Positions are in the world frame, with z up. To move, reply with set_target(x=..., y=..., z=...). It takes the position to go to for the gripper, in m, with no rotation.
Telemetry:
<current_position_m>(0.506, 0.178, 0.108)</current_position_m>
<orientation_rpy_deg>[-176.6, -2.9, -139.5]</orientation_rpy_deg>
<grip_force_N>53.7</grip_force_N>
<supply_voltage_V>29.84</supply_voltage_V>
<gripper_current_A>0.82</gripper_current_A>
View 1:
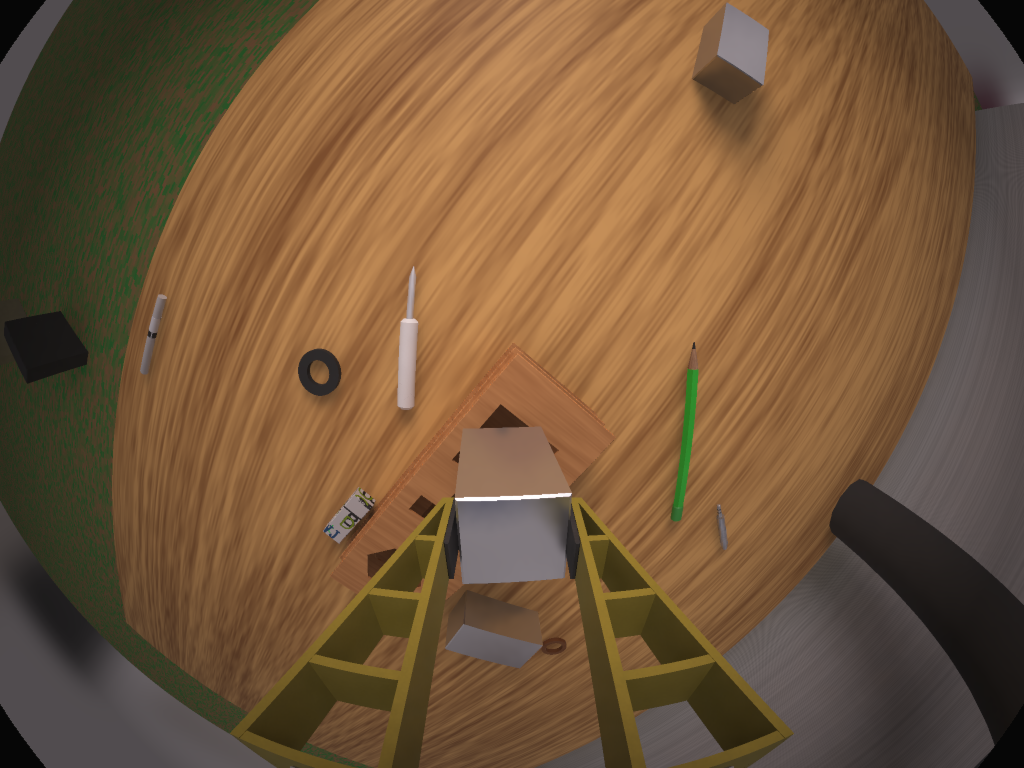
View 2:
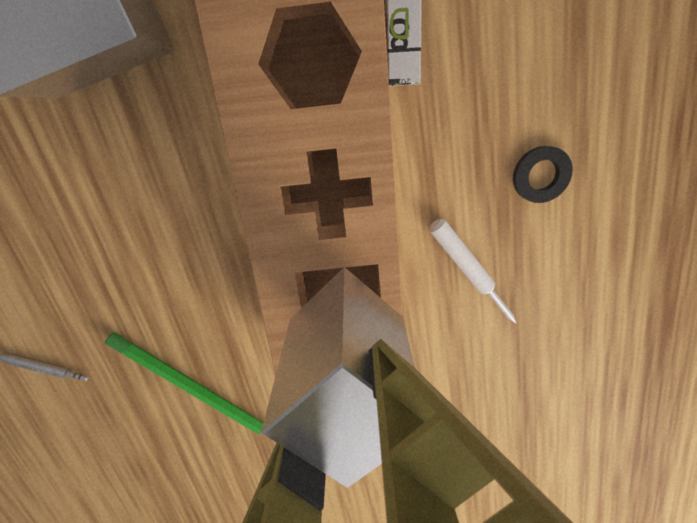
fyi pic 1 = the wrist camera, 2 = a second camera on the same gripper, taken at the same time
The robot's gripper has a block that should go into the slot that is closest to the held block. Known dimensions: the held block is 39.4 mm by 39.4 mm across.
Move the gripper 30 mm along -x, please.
set_target(x=0.476, y=0.178, z=0.108)
